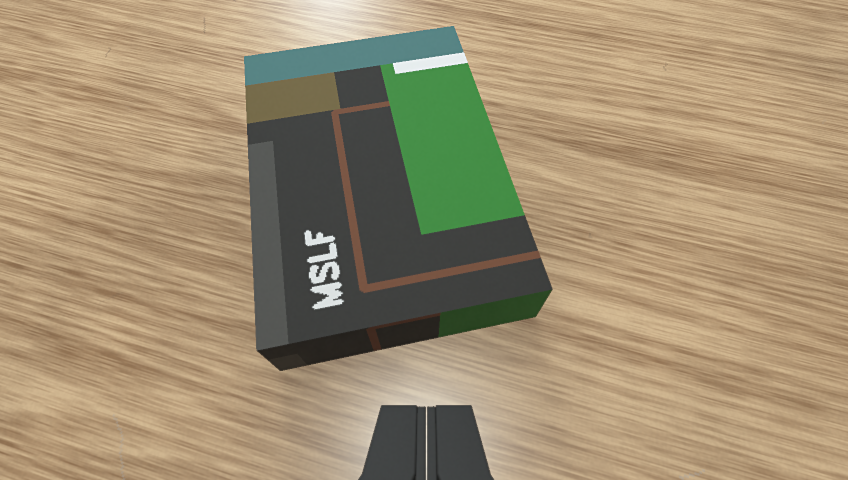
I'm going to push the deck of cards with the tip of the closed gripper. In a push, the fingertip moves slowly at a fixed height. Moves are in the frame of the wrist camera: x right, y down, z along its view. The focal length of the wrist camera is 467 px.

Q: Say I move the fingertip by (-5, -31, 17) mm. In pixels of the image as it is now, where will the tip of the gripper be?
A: (406, 281)

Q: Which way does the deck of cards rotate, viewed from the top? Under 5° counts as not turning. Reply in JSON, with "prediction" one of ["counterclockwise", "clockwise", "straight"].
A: {"prediction": "straight"}

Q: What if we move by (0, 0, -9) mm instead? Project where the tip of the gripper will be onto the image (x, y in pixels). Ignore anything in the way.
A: (426, 450)

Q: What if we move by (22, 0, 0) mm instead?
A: (528, 432)

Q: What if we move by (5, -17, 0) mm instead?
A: (450, 352)
